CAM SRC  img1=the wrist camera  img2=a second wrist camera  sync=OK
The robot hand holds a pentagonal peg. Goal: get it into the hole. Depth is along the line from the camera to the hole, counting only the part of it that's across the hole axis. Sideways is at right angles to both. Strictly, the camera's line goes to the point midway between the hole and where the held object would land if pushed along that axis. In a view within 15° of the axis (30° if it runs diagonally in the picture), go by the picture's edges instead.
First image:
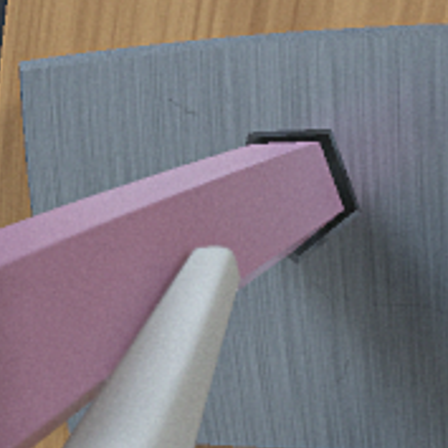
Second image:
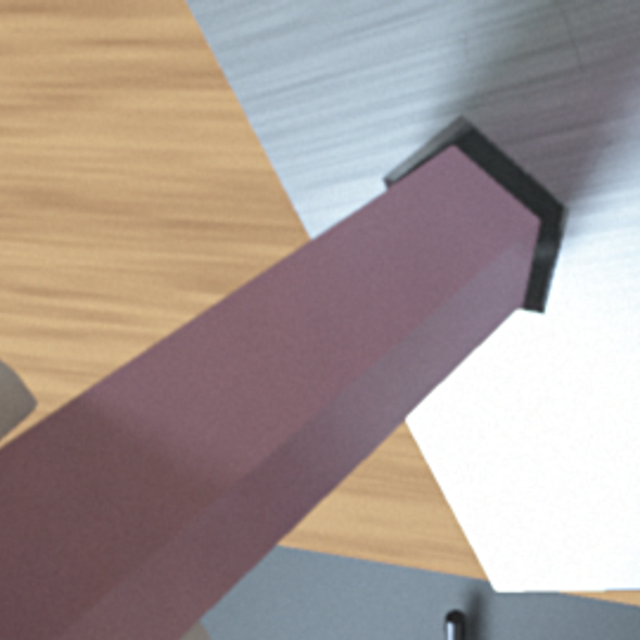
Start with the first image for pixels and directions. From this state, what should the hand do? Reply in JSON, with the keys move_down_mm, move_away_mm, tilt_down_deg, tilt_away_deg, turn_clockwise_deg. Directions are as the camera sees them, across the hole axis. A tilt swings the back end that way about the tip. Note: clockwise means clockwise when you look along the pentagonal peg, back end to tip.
{"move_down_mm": 0.2, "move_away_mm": 0.1, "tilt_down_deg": 0, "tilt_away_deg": 0, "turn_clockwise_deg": 0}
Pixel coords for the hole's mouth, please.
[292, 191]
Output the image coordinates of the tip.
[289, 191]
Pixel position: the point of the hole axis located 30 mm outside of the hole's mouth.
[220, 227]
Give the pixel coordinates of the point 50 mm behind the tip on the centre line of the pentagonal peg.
[149, 263]
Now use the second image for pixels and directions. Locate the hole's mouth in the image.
[478, 226]
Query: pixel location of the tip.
[470, 231]
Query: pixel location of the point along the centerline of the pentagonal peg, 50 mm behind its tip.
[168, 472]
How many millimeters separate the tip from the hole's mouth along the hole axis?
1.4 mm
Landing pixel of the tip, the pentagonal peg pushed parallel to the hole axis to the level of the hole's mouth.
[476, 226]
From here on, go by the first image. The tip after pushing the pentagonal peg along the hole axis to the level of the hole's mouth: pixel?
[292, 189]
